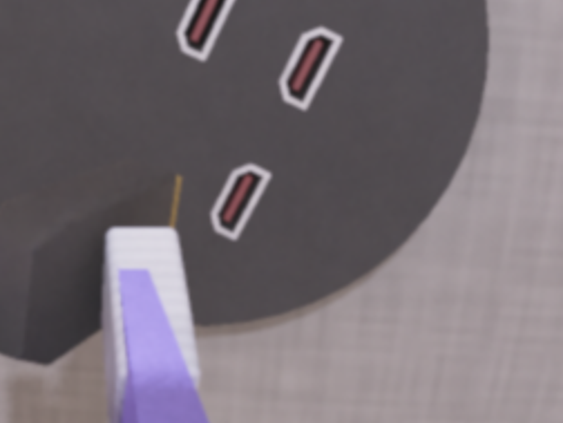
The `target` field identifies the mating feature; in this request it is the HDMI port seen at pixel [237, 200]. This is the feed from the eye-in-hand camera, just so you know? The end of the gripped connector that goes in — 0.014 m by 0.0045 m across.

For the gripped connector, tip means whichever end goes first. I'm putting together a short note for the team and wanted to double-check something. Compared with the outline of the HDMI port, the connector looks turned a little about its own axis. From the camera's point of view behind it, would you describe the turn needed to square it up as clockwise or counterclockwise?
Clockwise

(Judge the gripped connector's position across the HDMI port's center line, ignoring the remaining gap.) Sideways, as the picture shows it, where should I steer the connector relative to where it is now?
Further right

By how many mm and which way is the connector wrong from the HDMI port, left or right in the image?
14 mm left

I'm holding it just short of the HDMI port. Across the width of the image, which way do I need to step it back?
To the right.

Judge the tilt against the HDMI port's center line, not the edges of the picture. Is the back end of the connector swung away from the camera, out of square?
No

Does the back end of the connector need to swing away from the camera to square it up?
Yes

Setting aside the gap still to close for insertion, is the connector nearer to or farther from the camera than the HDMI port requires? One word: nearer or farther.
nearer

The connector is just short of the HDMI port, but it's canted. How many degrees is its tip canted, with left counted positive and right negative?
-18.9°

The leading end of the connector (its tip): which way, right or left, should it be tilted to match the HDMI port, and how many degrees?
Left, 18.9°
